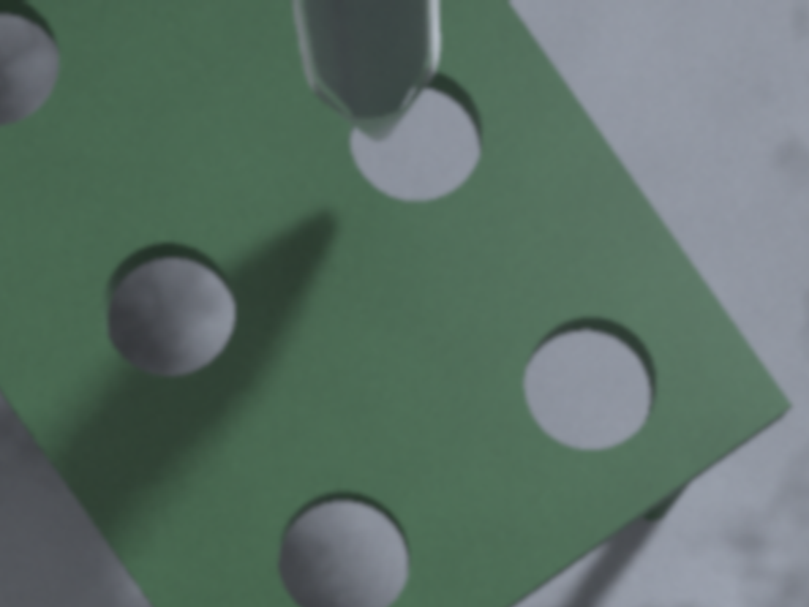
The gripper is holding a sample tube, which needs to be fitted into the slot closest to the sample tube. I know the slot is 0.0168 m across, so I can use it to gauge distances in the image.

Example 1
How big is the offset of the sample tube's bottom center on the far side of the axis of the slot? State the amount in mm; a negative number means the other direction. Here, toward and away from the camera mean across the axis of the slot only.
-3.8
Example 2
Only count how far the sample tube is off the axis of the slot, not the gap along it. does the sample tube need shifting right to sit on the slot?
yes
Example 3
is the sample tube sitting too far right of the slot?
no
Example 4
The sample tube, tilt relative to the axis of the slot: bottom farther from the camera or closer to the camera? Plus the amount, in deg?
0°
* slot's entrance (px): [416, 134]
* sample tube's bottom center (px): [378, 125]
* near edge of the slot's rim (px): [410, 200]
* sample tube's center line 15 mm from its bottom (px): [369, 41]
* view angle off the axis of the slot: 31°
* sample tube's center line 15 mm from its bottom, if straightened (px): [384, 42]
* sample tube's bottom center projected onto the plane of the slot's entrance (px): [376, 161]
